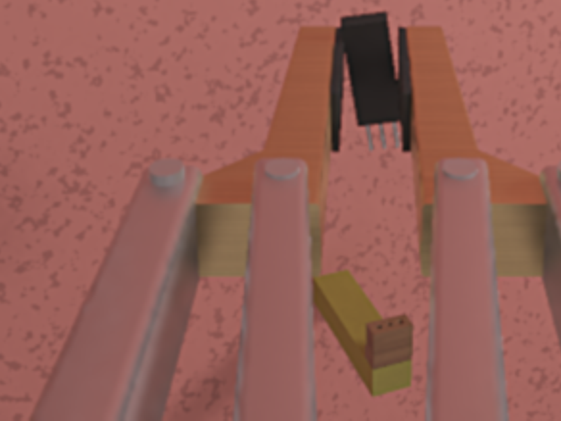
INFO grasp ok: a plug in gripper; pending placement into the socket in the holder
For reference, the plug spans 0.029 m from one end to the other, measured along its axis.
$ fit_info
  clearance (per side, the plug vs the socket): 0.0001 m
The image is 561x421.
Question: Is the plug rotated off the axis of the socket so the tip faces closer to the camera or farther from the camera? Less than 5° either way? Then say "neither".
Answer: Farther
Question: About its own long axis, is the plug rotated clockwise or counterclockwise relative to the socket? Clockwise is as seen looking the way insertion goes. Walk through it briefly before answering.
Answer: Across its tip, its midline runs from (369, 149) to (399, 145)
Matched to the socket, that would run from (370, 153) to (398, 142)
So it's rolled about 24° clockwise
So: Clockwise
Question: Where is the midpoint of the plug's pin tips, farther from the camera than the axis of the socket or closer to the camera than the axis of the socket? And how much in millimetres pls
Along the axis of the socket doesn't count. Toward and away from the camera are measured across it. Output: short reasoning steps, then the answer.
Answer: Tip at (384, 147), socket at (389, 324)
Gap along the axis ≈ 46.7 mm
Pushed straight in, it lands at (378, 358)
Its miss has a component of 34.8 px closer to the camera
Scale that way ≈ 3.04 px/mm
Offset = 34.8 / 3.04 = 11.4 mm
So: Closer, 11.4 mm
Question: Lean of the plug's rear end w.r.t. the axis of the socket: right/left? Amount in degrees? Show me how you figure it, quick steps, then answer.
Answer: Tip at (384, 147)
20 mm back along its center line: (370, 59)
If it were straight, that would be at (387, 49)
The difference has a component of 16.7 px left
At about 5.4 px/mm, that's 16.7 / 5.4 = 3.1 mm
Its rear end leans asin(3.1 / 20) = 9° that way, so its tip points right
So: Left, 9°
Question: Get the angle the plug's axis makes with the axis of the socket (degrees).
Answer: 14°
